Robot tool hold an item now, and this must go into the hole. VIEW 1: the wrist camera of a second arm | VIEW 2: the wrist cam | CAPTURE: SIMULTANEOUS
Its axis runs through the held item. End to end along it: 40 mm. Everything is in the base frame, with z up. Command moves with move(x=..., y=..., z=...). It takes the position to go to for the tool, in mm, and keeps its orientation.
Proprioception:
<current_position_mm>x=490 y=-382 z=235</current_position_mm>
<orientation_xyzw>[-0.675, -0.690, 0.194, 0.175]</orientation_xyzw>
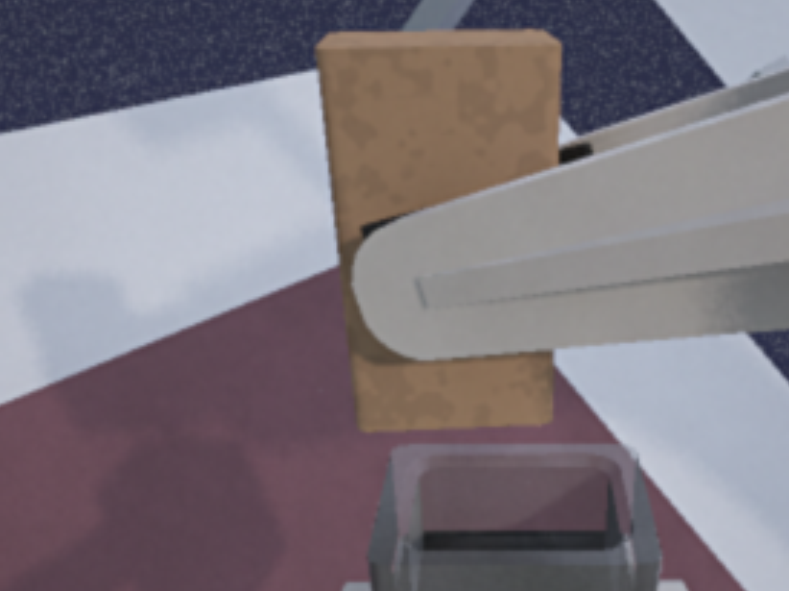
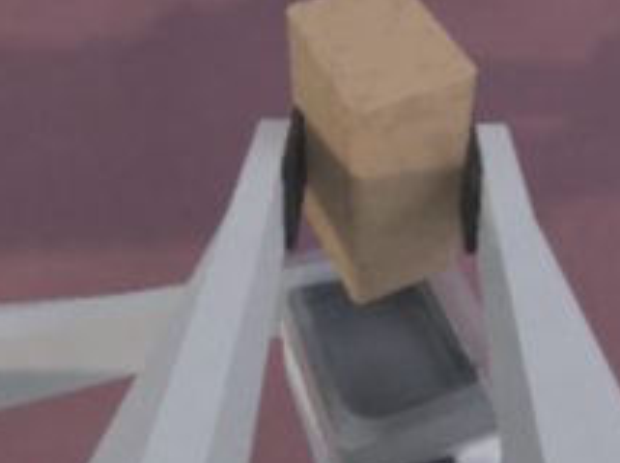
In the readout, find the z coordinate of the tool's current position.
235
